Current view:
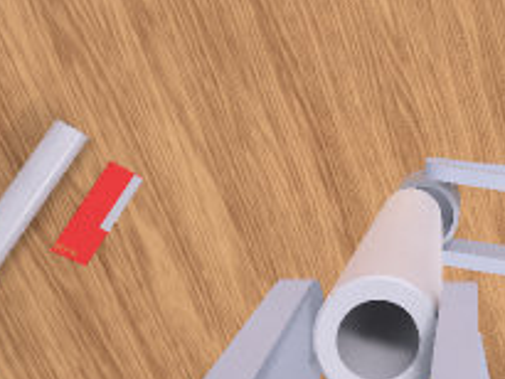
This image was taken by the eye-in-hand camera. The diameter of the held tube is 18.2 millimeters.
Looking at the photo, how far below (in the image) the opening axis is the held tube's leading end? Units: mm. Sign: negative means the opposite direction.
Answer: -1.8
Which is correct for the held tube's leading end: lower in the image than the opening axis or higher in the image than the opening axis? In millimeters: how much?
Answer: higher, 1.8 mm
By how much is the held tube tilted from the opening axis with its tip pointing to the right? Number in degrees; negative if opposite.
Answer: -3
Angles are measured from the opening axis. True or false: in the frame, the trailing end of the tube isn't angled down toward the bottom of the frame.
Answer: True
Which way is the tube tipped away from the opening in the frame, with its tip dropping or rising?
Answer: dropping
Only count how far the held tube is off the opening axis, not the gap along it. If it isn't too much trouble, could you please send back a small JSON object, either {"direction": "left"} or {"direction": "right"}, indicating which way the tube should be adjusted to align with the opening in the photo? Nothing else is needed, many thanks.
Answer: {"direction": "right"}
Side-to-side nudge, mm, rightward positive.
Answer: 2.8 mm
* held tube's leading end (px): (411, 218)
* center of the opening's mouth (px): (423, 216)
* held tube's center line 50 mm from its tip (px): (403, 248)
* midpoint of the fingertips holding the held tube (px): (384, 316)
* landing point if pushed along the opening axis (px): (414, 210)
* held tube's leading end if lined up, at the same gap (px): (420, 224)
